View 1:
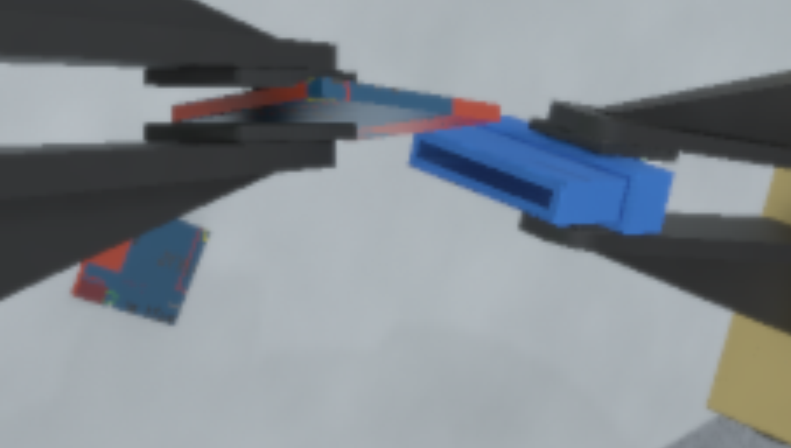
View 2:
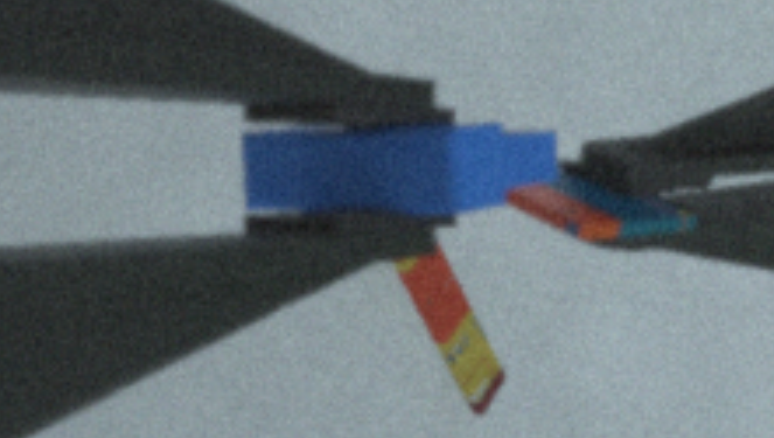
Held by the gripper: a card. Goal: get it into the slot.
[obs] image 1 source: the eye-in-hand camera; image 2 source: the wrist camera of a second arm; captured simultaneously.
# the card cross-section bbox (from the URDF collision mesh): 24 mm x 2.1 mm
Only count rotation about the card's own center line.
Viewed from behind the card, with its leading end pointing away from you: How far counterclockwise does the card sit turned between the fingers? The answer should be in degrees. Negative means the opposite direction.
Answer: 7

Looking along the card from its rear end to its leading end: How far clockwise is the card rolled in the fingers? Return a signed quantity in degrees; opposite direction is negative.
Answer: -7

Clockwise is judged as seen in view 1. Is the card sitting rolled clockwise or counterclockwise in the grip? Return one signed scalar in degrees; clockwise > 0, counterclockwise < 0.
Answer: -7

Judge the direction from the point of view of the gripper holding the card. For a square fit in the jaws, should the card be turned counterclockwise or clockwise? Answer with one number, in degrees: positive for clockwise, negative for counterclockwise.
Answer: 7
